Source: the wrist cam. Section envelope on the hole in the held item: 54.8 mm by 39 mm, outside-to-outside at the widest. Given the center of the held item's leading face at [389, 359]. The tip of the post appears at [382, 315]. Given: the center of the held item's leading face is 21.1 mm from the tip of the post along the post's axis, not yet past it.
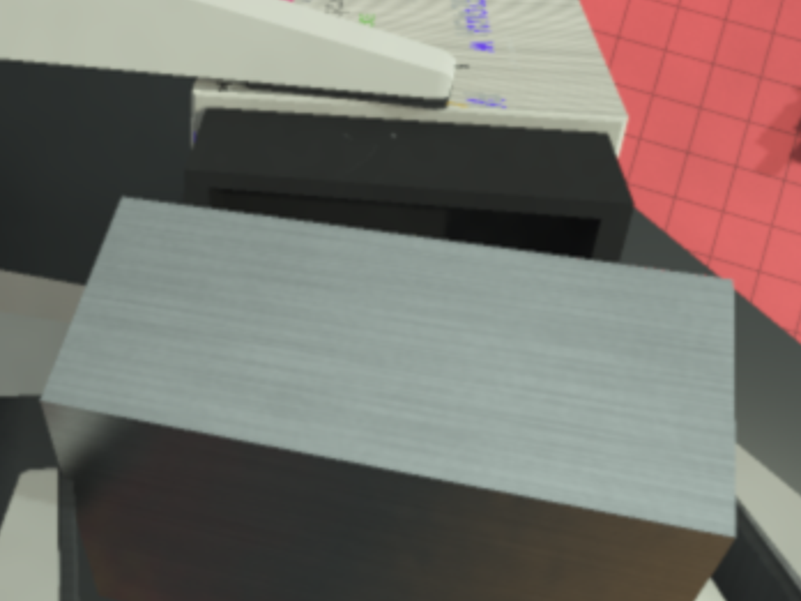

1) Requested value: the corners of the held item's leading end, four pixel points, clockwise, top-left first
[122, 195], [733, 277], [627, 506], [158, 415]
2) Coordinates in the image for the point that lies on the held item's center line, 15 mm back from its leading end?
[367, 470]
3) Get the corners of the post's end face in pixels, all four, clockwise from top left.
[184, 169], [634, 204], [568, 453], [177, 406]
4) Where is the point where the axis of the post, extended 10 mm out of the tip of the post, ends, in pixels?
[381, 358]
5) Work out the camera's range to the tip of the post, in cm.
15.9 cm
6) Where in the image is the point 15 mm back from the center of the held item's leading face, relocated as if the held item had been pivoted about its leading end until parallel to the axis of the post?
[389, 440]
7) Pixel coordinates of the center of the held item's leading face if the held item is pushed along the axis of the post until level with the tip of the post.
[390, 268]
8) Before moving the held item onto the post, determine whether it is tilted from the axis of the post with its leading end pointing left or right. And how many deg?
8° right
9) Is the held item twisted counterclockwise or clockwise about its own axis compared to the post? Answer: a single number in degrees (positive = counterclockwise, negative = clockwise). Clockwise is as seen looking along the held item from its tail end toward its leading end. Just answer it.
+2
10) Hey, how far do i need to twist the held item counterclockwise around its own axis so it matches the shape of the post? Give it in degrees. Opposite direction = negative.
-2
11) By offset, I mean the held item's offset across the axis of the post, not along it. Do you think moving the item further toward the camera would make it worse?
Yes
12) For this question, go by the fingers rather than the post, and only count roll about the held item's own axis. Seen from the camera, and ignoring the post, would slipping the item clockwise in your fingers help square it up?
Yes
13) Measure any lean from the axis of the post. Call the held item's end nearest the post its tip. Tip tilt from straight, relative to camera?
19° toward the camera.
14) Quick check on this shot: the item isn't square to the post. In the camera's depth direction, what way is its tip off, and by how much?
Toward the camera, 19°
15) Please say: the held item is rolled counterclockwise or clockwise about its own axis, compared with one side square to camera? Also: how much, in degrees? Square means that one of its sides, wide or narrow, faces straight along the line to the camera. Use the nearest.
3° counterclockwise
